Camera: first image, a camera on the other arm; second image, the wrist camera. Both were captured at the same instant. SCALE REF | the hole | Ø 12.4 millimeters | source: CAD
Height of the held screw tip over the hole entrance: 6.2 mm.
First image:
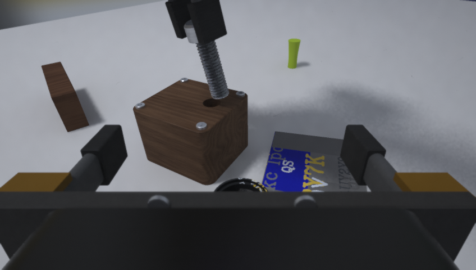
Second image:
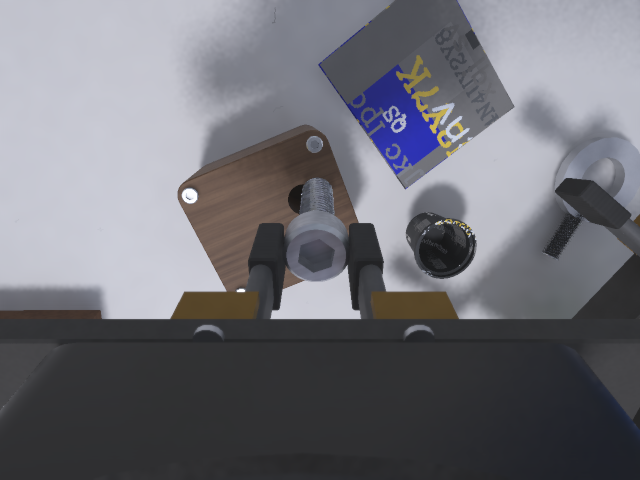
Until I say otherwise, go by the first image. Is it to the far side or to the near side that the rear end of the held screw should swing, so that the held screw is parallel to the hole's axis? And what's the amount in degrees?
0°
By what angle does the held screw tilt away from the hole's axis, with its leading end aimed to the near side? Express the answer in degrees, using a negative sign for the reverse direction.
0
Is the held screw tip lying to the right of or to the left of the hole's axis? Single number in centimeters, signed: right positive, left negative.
0.63
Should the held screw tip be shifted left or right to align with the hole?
Left
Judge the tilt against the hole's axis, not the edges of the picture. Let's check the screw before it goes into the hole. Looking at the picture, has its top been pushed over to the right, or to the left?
Left
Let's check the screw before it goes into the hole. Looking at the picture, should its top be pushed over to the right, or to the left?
Right
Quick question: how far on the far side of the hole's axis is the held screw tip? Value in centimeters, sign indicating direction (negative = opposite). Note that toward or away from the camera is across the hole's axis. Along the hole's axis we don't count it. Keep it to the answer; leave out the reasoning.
-0.19
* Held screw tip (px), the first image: (220, 95)
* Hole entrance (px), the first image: (211, 102)
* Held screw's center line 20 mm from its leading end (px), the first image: (212, 66)
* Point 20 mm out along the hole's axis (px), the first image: (209, 74)
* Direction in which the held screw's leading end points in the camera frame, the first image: [0.22, 0.78, 0.59]
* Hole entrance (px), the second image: (303, 199)
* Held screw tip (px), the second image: (317, 191)
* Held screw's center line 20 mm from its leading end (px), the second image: (316, 213)
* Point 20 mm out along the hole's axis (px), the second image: (306, 212)
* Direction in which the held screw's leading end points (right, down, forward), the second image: [0.00, -0.47, 0.88]
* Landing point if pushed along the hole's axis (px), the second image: (315, 188)
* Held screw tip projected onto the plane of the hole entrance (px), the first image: (221, 103)
